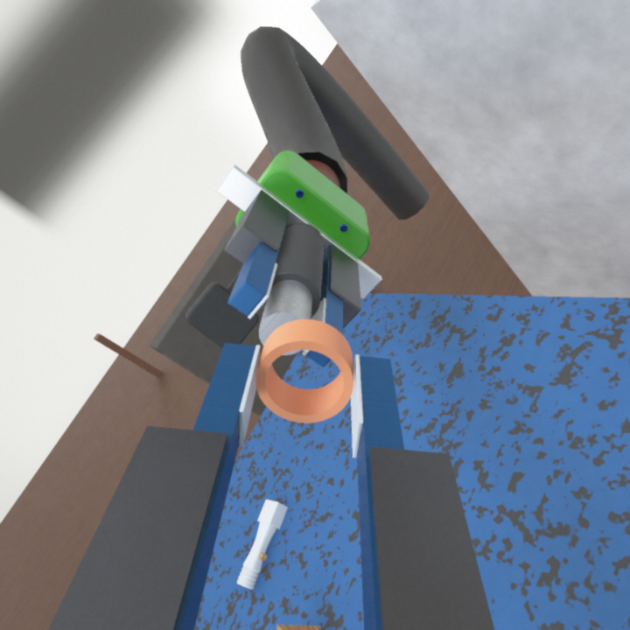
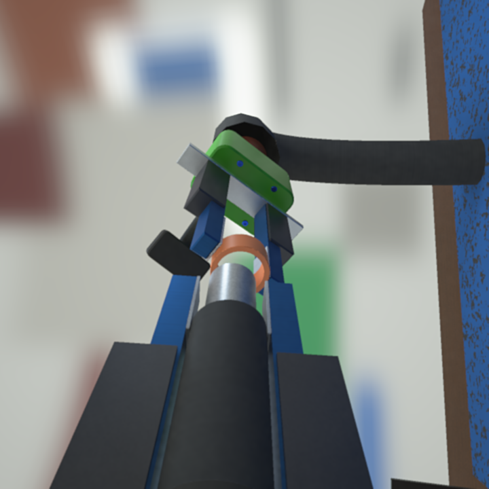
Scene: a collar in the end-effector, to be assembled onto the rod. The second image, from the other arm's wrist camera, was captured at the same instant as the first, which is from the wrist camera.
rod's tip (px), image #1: (283, 334)
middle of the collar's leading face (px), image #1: (307, 359)
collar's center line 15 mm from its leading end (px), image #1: (304, 383)
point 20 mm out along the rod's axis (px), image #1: (278, 361)
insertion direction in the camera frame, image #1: [0.03, -0.49, 0.87]
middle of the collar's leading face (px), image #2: (240, 272)
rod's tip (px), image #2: (232, 283)
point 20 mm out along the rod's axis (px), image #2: (234, 260)
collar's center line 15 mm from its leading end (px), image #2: (239, 259)
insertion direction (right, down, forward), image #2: [0.00, 0.47, -0.88]
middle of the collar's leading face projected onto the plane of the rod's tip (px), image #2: (238, 309)
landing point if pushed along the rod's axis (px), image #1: (311, 315)
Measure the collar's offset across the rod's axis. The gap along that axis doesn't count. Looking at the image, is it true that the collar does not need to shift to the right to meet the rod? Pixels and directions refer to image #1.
Yes
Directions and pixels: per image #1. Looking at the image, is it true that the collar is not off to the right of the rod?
No
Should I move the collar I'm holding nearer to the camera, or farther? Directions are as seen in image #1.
I should move it farther.
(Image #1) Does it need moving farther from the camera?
Yes.
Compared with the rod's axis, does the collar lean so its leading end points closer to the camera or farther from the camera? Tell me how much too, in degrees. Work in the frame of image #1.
farther, 3°
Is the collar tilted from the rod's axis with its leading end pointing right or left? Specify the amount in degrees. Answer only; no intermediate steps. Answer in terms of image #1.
right, 1°
